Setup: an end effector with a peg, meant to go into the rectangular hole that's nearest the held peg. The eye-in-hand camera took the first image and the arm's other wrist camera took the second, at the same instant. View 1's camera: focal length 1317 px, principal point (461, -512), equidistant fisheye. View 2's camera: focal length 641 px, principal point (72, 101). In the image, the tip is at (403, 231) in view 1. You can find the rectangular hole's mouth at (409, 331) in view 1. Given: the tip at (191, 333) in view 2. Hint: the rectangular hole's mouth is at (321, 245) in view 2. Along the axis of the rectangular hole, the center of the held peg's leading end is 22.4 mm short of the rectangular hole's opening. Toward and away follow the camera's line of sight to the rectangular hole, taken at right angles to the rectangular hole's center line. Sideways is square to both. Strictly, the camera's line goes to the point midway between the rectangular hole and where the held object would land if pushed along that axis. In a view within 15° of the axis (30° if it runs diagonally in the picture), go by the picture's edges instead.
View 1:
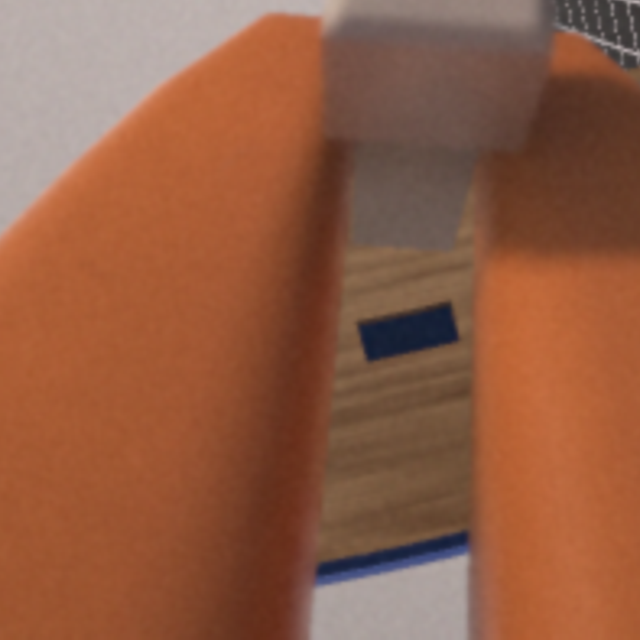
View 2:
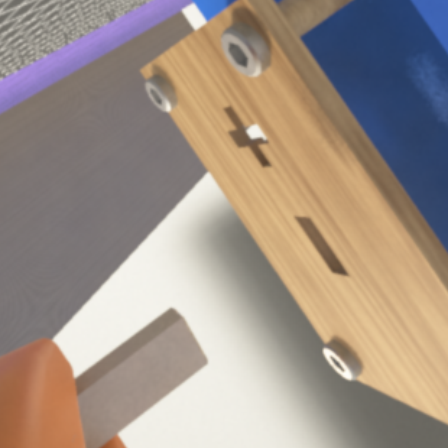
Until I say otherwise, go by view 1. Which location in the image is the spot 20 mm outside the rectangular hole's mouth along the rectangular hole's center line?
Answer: (415, 284)
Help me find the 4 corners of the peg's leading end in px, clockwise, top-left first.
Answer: (354, 210), (453, 217), (452, 252), (351, 245)
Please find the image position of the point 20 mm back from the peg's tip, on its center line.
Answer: (414, 154)
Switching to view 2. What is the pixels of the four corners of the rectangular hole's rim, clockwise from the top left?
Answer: (293, 216), (309, 217), (350, 277), (332, 272)
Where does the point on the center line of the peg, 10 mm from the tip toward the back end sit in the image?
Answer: (136, 375)
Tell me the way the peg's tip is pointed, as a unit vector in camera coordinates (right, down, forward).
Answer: [0.83, -0.53, 0.20]
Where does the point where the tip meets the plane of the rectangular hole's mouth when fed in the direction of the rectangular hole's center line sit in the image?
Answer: (305, 243)
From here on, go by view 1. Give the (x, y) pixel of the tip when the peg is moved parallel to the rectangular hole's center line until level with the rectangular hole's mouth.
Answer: (397, 291)
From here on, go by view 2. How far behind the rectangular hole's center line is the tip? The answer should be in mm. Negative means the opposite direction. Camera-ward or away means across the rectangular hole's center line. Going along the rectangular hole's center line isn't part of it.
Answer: 4.3
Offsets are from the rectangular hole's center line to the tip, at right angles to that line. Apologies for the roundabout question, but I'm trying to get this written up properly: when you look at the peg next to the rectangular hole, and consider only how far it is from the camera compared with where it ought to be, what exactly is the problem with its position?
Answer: It's too far from the camera
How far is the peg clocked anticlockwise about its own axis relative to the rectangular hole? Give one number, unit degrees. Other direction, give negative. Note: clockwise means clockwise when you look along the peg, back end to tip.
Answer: -18
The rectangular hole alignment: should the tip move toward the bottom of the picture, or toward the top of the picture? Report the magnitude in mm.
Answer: 1.6 mm down
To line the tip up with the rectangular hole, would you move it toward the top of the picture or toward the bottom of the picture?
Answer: Down
